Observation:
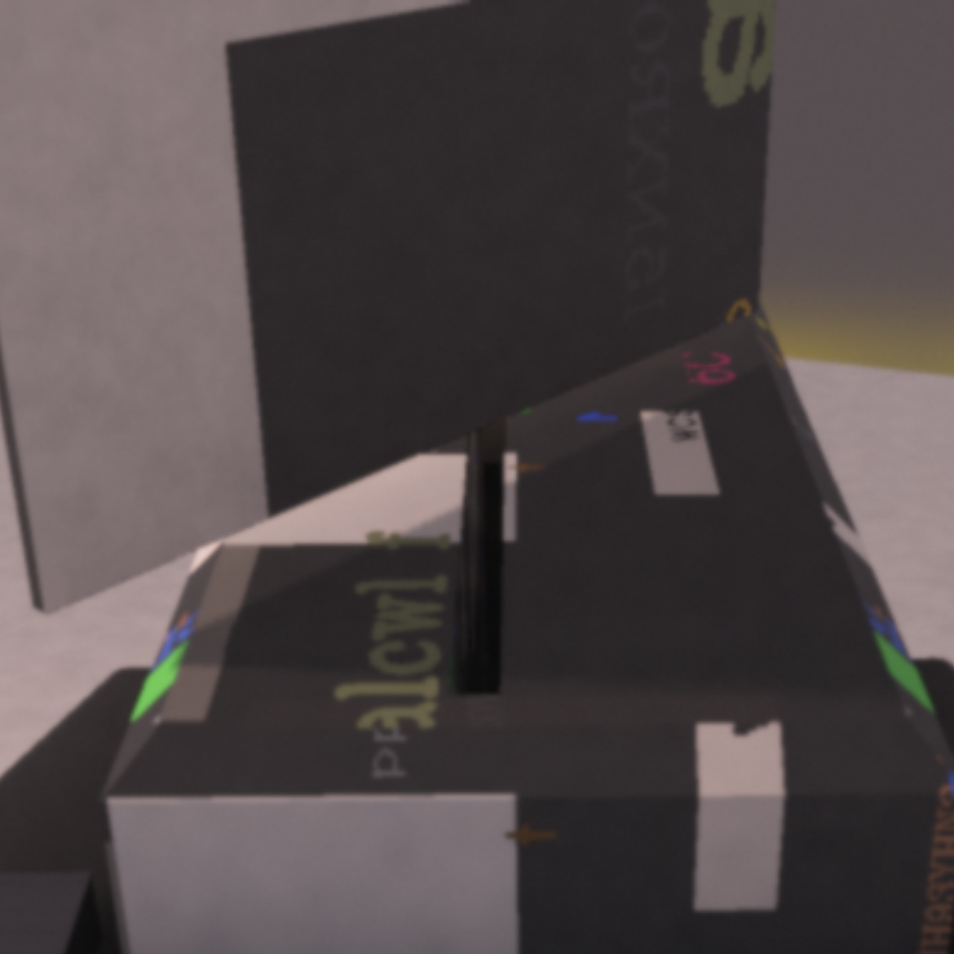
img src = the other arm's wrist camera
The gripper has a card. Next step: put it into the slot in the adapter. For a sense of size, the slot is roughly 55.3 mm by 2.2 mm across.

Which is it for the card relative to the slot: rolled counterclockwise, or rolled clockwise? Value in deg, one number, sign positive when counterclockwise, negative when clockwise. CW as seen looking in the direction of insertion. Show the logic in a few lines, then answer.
Across its tip, its midline runs from (462, 429) to (474, 433)
Matched to the slot, that would run from (460, 431) to (476, 431)
So it's rolled about 41° clockwise
Final answer: -41

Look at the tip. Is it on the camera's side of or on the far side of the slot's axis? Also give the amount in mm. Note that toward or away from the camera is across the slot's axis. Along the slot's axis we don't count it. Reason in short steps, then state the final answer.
Tip at (468, 431), slot at (486, 441)
Gap along the axis ≈ 2.0 mm
Pushed straight in, it lands at (469, 466)
Its miss has a component of 25.0 px towards the camera
Scale that way ≈ 6.99 px/mm
Offset = 25.0 / 6.99 = 3.6 mm
Final answer: Camera's side, 3.6 mm
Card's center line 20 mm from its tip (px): (457, 43)
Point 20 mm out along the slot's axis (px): (477, 73)
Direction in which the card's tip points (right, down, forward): [0.01, 0.89, 0.46]
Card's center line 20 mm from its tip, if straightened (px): (457, 43)
